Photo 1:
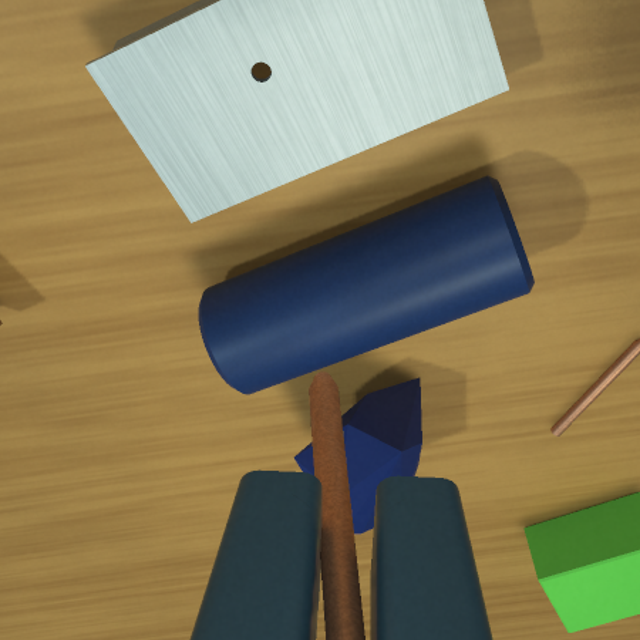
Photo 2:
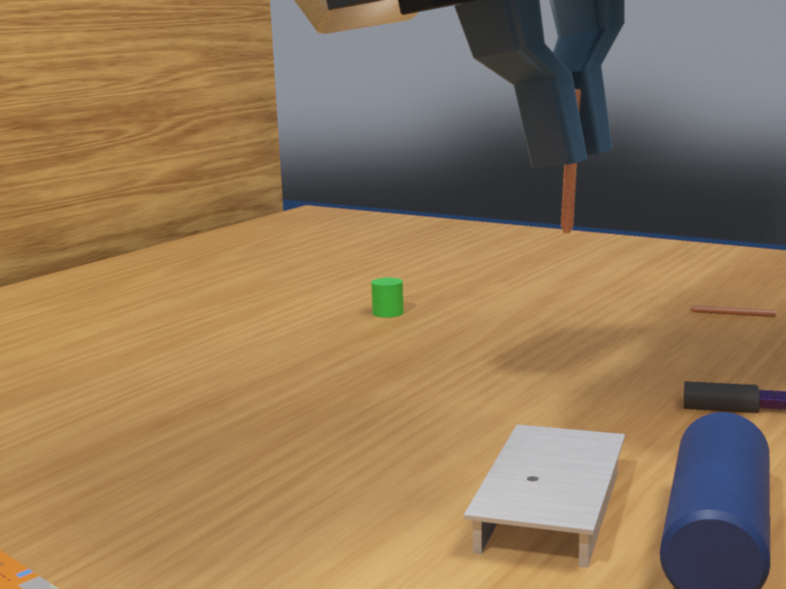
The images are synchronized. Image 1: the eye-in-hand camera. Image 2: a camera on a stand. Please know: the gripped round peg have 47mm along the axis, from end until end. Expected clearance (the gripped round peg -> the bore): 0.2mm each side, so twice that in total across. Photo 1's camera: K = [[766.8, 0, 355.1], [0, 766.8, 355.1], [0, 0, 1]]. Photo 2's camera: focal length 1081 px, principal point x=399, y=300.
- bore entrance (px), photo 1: x=261, y=72
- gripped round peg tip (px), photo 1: x=322, y=377
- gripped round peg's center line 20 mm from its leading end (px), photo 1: x=333, y=498
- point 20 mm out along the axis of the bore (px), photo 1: x=259, y=113
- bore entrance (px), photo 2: x=532, y=478
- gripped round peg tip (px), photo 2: x=566, y=232
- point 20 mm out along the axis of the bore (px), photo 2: x=532, y=426
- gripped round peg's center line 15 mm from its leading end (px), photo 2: x=569, y=188
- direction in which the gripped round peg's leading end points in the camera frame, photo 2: [-0.01, 0.96, 0.27]
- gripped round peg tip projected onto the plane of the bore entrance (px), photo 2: x=564, y=474
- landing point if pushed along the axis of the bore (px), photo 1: x=307, y=102

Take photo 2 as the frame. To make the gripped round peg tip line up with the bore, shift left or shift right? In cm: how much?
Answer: 1.12 cm left

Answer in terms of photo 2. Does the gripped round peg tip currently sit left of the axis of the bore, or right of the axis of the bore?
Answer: right

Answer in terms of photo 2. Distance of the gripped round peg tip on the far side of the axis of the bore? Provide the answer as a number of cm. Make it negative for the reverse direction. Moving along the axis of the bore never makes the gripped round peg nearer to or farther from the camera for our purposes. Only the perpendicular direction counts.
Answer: 0.41

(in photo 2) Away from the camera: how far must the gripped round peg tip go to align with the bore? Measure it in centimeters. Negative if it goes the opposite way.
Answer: -0.41

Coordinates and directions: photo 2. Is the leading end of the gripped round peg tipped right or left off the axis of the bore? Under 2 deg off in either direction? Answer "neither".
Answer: left

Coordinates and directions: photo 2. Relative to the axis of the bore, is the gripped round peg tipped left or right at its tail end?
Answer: right

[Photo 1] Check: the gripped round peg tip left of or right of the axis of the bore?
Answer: right

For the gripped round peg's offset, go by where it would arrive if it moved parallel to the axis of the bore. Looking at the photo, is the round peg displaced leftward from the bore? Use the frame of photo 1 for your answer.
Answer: No
